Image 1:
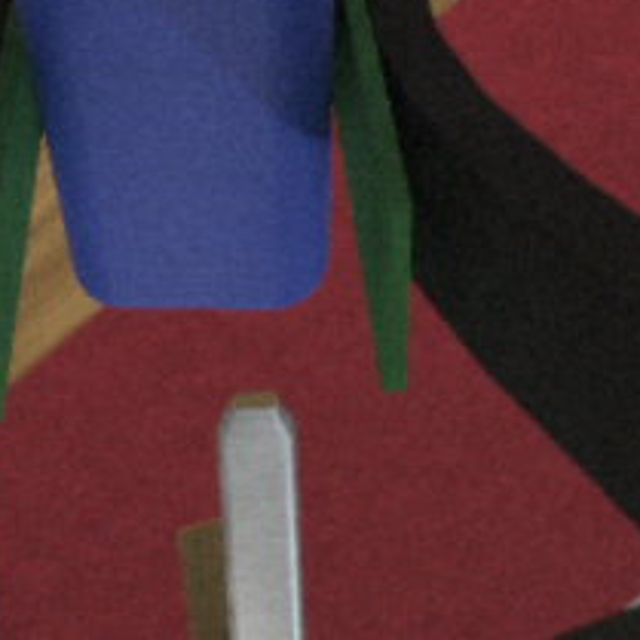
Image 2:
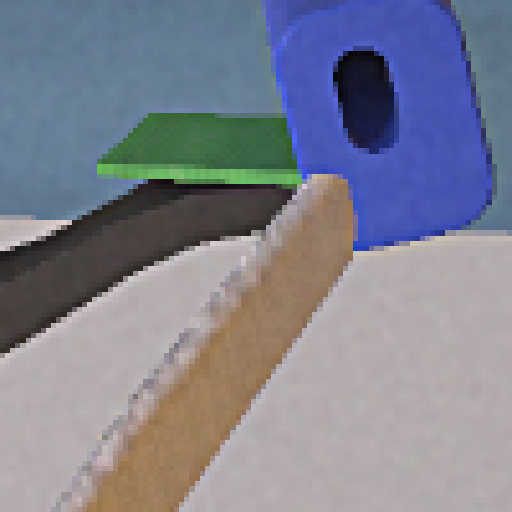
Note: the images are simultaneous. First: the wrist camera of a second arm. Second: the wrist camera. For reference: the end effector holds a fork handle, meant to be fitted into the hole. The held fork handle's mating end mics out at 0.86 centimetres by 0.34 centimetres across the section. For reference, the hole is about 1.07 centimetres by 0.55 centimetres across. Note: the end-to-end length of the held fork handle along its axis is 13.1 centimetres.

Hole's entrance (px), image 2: (367, 100)
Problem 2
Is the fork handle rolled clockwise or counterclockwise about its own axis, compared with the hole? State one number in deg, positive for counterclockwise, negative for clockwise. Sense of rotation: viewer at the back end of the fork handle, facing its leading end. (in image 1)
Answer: -2
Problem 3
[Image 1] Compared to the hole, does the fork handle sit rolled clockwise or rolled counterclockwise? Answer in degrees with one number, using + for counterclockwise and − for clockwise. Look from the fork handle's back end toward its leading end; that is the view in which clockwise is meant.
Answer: -2
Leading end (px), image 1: (254, 400)
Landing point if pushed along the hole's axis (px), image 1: (247, 275)
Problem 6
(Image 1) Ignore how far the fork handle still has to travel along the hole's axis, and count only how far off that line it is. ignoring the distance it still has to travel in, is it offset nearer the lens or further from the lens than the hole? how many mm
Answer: nearer the lens, 5 mm
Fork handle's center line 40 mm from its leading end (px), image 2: (178, 422)
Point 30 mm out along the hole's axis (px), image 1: (239, 358)
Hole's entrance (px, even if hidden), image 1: (231, 227)
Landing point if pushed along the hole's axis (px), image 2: (316, 93)
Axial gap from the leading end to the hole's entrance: 29 mm
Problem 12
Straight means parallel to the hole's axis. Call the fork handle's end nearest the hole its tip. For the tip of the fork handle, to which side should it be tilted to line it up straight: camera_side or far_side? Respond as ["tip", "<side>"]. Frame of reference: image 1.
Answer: ["tip", "camera_side"]
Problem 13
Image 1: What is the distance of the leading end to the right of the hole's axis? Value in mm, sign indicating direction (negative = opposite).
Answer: 1
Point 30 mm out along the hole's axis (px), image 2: (400, 215)
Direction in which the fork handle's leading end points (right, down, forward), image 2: [0.44, -0.29, 0.85]
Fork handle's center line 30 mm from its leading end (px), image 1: (264, 602)
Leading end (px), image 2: (341, 203)
